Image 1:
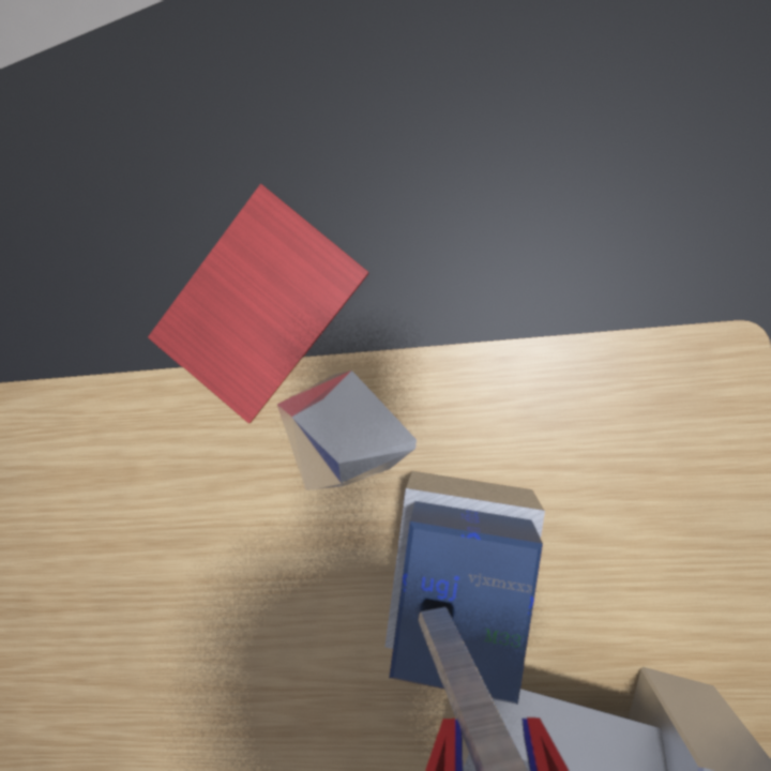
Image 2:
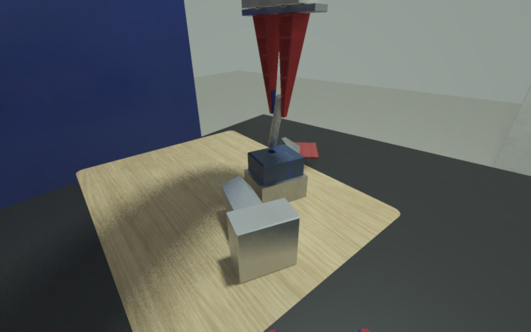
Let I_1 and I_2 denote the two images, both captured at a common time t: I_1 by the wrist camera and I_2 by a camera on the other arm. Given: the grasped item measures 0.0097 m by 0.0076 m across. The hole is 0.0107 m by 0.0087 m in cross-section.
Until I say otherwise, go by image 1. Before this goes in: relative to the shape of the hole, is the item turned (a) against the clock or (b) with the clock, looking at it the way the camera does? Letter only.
a
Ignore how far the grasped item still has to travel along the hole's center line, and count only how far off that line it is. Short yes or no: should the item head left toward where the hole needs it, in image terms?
No
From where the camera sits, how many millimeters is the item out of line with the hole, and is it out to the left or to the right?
1.0 mm, to the left
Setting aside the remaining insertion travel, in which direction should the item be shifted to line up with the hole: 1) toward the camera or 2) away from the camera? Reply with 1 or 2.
2
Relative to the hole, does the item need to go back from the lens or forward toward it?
Back from the lens, 0.9 mm.
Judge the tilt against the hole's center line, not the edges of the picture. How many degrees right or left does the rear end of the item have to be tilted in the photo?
16° left.
